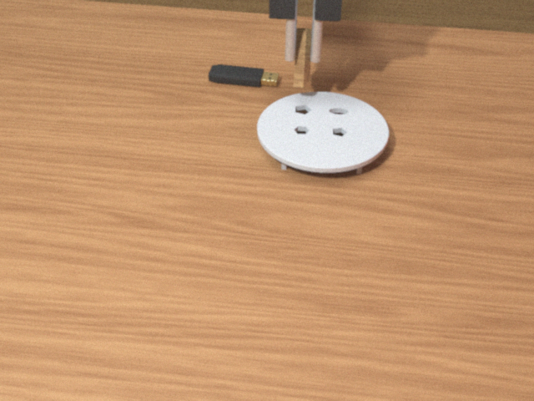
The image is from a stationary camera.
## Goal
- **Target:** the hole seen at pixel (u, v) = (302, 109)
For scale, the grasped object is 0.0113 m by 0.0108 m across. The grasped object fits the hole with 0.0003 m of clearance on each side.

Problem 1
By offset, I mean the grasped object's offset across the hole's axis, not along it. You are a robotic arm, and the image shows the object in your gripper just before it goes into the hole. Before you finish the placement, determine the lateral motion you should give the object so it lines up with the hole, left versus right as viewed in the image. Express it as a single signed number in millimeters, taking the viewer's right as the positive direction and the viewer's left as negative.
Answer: +2 mm
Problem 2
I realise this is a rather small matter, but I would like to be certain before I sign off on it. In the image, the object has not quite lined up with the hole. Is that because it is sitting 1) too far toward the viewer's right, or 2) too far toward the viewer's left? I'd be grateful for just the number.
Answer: 2
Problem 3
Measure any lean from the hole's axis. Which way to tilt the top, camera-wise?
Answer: Toward the camera.
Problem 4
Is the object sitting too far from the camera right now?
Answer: Yes
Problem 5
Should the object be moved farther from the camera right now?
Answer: No
